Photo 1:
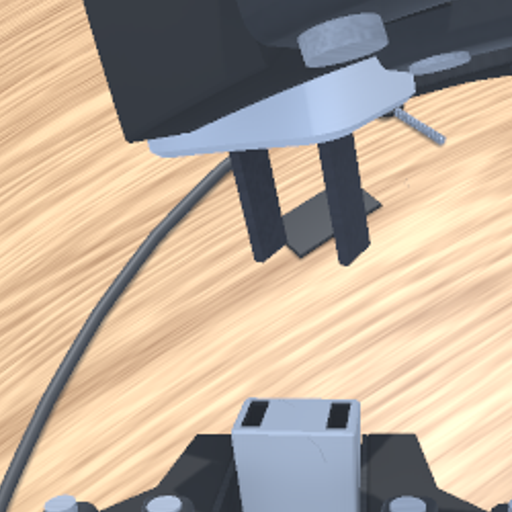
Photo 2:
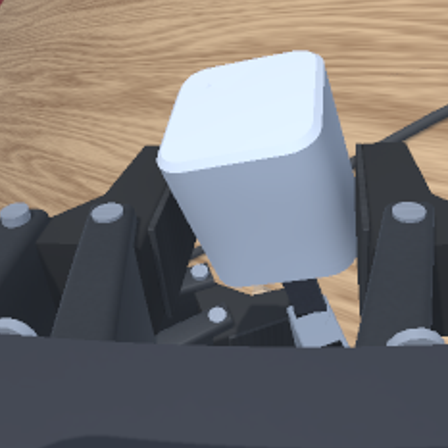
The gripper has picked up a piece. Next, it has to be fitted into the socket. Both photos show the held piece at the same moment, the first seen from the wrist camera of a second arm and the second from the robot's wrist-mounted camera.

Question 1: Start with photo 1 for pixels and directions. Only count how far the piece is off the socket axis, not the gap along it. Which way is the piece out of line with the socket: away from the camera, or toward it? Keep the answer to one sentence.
It is out of line toward the camera.
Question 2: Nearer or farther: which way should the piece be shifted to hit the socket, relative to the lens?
Farther
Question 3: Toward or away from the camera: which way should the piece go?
Away from the camera
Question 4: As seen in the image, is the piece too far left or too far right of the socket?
Too far right
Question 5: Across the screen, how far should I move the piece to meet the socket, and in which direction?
3.5 mm to the left
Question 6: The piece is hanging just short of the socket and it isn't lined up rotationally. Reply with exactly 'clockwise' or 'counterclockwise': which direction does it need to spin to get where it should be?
counterclockwise
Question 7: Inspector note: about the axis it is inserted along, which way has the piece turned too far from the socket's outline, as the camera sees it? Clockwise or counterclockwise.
clockwise
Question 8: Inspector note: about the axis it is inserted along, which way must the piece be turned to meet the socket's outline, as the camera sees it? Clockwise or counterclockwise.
counterclockwise
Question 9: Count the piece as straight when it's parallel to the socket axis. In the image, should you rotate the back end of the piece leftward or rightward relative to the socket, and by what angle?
Rightward, 8°
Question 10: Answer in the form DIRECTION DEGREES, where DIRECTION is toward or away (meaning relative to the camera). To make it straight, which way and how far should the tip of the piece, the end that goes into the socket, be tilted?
toward 6
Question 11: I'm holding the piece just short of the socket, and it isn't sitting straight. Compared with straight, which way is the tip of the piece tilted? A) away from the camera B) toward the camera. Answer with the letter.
A
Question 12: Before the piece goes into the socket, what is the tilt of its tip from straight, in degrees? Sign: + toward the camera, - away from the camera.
-6°
